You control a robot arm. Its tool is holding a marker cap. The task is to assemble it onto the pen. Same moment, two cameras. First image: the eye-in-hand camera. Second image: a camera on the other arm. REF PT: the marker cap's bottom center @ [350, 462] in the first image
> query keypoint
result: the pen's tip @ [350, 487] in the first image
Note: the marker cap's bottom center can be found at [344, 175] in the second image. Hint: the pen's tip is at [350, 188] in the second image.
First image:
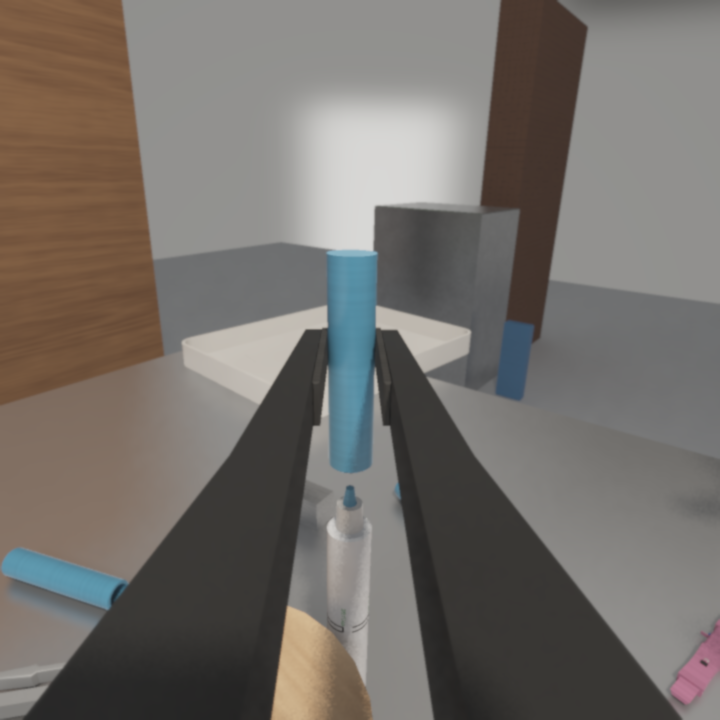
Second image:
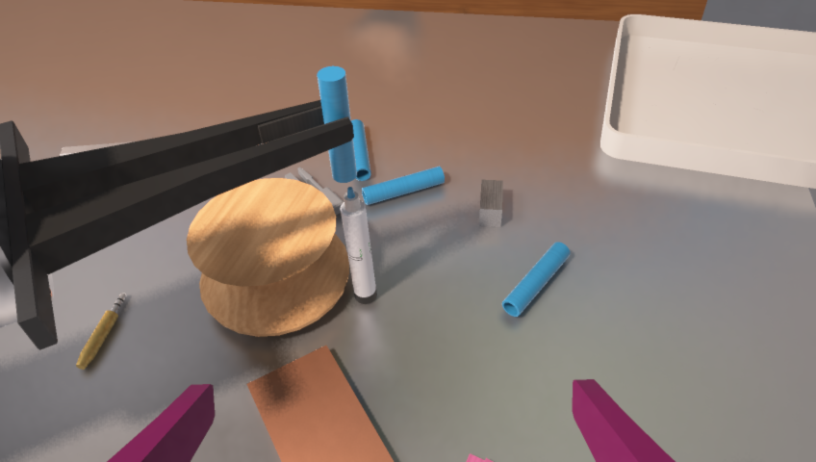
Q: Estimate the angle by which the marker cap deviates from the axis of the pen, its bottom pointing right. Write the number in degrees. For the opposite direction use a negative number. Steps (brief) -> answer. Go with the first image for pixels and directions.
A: Bottom at [350, 462]
50 mm back along its center line: [351, 264]
If it were straight, that would be at [354, 265]
The difference has a component of 2.7 px left
At about 4.53 px/mm, that's 2.7 / 4.53 = 0.6 mm
Its tail end leans asin(0.6 / 50) = 1° that way, so its bottom points right
Answer: 1
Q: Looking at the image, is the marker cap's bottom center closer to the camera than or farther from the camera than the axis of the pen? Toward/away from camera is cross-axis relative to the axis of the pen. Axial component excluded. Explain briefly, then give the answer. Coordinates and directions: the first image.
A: The first image: bottom at [350, 462], pen at [350, 487]
The second image: bottom at [344, 175], pen at [350, 188]
Let g be the gap along the axis, d the offset away from the first image's camera, and s the offset to the right in the first image
s ≈ 0.1 mm
In the first image it looks 6.3 mm out along the axis: 0.82 g + 0.57 d = 6.3
In the second image it looks -1.5 mm across the axis (right is positive): 0.95 d + 0.3 s = -1.5
Solving: g = 8.8 mm, d = -1.6 mm
Answer: Closer
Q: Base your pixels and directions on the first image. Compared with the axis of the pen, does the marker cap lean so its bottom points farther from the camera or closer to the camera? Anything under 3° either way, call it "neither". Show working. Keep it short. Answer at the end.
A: If it were straight, the marker cap would be seen about 58° from end-on
It's seen about 59° from end-on
Its tail end leans 59 - 58 = 1° farther from the camera, so its bottom points closer to the camera
Answer: neither
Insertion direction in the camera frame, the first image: [-0.02, 0.94, 0.35]
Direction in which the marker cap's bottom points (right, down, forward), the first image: [-0.01, 0.94, 0.33]
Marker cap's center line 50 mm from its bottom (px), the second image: [332, 79]
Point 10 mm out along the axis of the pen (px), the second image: [347, 172]
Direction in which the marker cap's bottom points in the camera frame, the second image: [0.03, 0.70, 0.71]
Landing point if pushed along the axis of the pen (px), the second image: [346, 189]
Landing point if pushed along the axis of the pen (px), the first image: [350, 491]
